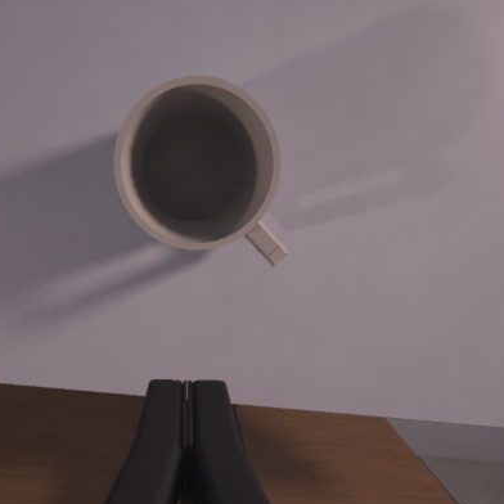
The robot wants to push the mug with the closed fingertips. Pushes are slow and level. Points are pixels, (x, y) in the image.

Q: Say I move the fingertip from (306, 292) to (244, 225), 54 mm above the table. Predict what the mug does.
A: It slides along with almost no turn.
